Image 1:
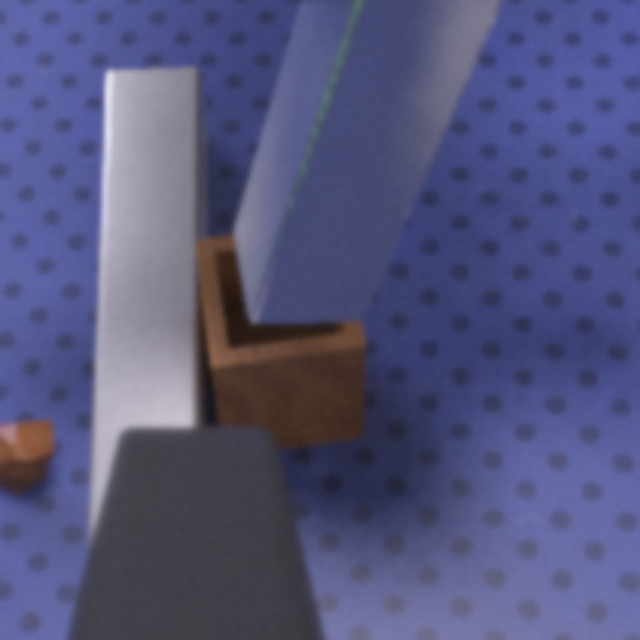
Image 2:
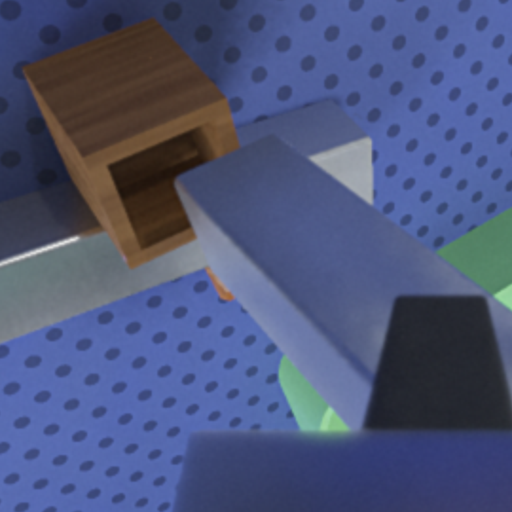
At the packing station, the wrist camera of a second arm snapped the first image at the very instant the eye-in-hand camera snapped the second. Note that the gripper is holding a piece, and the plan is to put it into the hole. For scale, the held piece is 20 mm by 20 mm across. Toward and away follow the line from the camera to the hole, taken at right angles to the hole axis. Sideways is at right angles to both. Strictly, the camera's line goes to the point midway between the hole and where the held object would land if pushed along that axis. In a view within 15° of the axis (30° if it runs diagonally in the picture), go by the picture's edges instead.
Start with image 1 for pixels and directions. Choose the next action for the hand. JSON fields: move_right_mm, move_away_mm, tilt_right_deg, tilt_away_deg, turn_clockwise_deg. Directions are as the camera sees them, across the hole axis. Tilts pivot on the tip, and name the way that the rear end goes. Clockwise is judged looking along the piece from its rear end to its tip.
{"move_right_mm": -3.7, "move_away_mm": 6.7, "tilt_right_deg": -13, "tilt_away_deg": -2, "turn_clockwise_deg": 1}
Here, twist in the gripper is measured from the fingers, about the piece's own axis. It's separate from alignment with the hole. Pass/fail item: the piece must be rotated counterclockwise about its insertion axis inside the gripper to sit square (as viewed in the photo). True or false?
False
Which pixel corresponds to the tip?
(299, 272)
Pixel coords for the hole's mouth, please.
(278, 292)
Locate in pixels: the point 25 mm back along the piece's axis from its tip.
(332, 179)
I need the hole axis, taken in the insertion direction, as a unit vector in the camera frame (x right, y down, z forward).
[0.08, 0.45, 0.89]
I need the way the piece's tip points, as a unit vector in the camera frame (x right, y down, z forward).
[-0.15, 0.47, 0.87]
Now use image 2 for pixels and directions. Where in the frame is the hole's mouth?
(177, 186)
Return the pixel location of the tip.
(245, 204)
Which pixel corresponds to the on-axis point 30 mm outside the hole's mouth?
(247, 279)
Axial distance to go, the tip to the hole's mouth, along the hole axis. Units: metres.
0.016 m
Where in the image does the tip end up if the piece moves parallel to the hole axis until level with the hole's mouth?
(207, 158)
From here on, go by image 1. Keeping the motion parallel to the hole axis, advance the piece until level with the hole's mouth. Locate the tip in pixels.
(300, 322)
